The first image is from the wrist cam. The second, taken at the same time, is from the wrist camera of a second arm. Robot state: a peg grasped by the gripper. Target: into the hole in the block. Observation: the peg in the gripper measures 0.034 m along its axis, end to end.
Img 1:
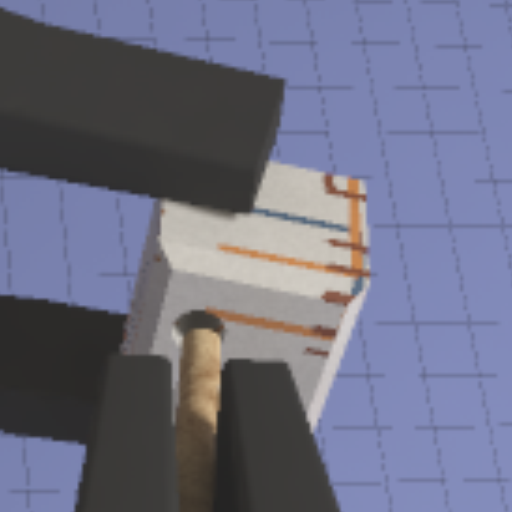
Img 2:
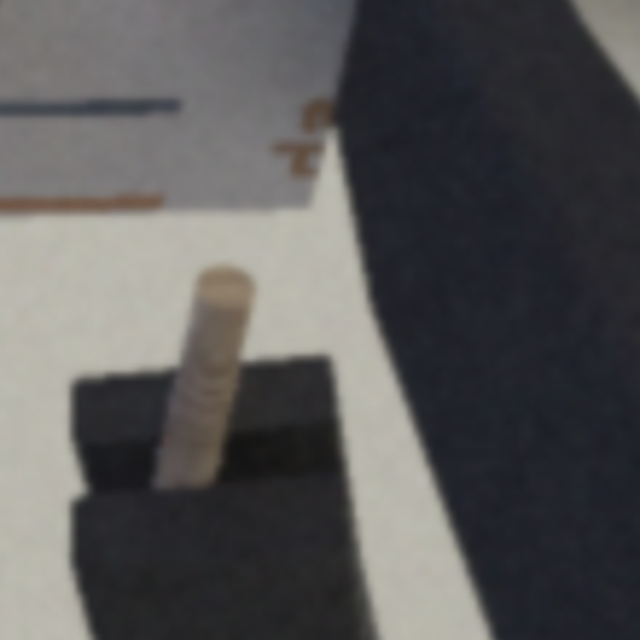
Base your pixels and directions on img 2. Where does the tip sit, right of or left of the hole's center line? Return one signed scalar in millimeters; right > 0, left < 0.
+7.1
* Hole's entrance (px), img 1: (198, 331)
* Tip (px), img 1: (201, 344)
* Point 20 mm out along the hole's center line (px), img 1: (191, 454)
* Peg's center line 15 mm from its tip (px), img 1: (195, 442)
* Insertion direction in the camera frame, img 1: [0.07, -0.76, 0.64]
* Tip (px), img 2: (226, 286)
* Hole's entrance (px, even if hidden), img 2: (141, 163)
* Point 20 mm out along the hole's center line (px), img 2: (105, 367)
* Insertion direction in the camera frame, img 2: [0.09, -0.72, -0.69]
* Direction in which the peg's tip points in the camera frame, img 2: [0.09, -0.72, -0.69]
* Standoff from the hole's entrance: 11.1 mm
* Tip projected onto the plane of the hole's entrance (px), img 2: (251, 170)
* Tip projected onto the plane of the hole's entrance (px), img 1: (205, 279)
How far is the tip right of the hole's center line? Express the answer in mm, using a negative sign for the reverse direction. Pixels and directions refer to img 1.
+0.4
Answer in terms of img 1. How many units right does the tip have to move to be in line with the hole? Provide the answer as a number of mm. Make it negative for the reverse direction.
-0.4
